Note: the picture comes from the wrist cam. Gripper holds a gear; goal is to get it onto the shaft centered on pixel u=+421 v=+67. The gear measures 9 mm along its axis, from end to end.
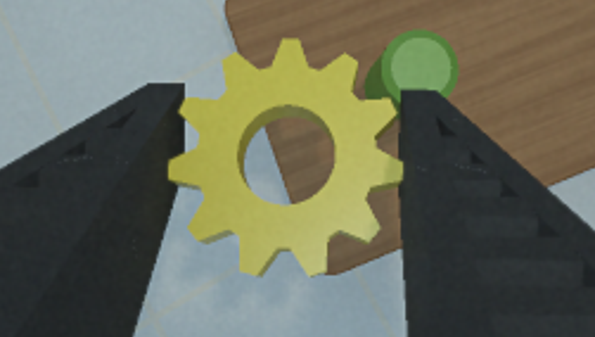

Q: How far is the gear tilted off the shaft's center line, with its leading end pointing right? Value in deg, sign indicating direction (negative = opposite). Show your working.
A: Leading end at (290, 163)
10 mm back along its center line: (286, 152)
If it were straight, that would be at (291, 161)
The difference has a component of 5.3 px left
At about 8.91 px/mm, that's 5.3 / 8.91 = 0.6 mm
Its tail end leans asin(0.6 / 10) = 3° that way, so its leading end points right
Answer: 3
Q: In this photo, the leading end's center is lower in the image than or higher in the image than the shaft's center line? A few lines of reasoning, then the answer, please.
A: Leading end at (290, 163), shaft at (421, 67)
Gap along the axis ≈ 4.5 mm
Pushed straight on, it lands at (290, 163)
Its miss has a component of 97.0 px down in the image
Scale that way ≈ 7.87 px/mm
Offset = 97.0 / 7.87 = 12.3 mm
Answer: Lower
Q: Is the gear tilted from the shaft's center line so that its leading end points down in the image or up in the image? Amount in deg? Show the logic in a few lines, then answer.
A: Leading end at (290, 163)
10 mm back along its center line: (286, 152)
If it were straight, that would be at (291, 161)
The difference has a component of 9.2 px up in the image
At about 9.13 px/mm, that's 9.2 / 9.13 = 1.0 mm
Its tail end leans asin(1.0 / 10) = 6° that way, so its leading end points down in the image
Answer: Down, 6 deg
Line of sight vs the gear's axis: 7 deg
